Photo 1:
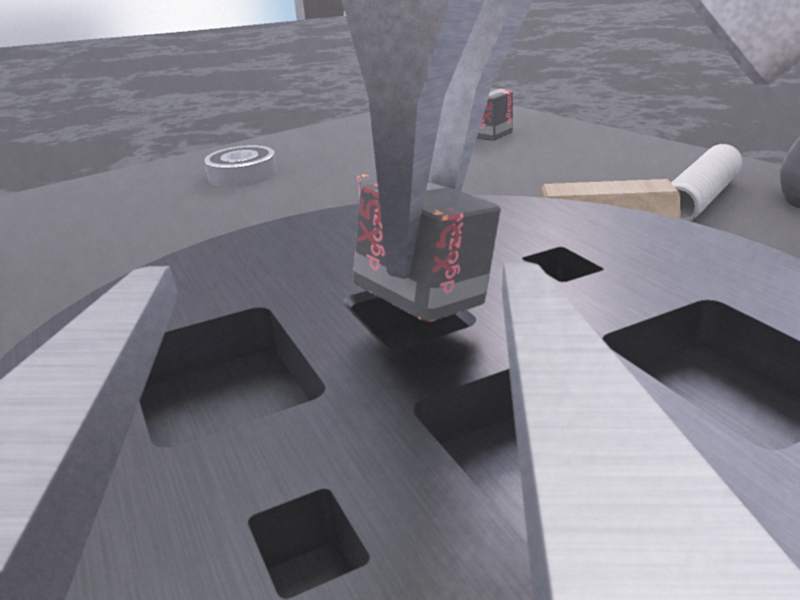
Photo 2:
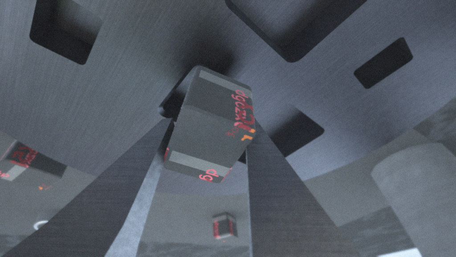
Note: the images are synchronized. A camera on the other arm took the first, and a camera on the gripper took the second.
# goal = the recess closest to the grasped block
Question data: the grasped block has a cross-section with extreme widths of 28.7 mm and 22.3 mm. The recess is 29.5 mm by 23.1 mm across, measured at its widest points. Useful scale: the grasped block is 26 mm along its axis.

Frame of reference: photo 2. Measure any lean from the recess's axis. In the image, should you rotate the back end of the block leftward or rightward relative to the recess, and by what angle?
Rightward, 8°

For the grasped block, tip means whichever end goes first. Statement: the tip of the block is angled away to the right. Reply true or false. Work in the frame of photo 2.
true

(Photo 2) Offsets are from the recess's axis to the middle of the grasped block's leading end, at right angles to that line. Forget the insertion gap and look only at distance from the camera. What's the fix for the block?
Move it away from the camera.

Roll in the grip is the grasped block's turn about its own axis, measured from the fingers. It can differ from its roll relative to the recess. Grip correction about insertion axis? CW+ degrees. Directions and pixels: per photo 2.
-26°

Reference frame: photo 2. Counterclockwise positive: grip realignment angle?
+26°

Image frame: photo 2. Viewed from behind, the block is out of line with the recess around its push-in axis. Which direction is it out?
Counterclockwise

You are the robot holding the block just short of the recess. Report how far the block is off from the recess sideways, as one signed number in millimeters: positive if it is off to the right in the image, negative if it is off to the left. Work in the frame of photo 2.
+5.4 mm

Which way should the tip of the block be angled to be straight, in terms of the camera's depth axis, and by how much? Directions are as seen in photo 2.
Toward the camera, 7°
